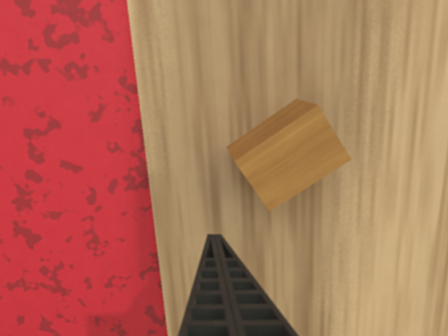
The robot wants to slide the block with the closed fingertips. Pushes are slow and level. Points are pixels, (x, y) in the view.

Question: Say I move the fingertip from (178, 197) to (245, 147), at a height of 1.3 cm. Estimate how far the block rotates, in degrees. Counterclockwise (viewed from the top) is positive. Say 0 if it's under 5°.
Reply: -23
